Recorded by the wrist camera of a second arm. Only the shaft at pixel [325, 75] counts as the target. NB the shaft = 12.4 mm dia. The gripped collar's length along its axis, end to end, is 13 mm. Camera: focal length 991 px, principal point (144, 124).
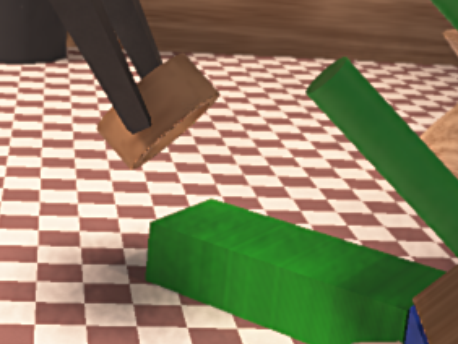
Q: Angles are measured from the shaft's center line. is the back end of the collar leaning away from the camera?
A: yes

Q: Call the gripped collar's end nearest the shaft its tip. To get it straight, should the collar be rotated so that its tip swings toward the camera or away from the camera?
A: Away from the camera

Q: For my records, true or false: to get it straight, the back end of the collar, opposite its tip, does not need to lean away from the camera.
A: True

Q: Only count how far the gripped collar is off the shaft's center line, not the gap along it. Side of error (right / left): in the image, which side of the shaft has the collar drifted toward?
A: Left

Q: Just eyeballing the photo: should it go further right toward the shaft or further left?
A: It should go further right.

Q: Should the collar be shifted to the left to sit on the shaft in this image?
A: No

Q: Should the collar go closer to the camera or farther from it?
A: Closer

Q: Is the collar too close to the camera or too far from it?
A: Too far

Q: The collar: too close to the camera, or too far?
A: Too far
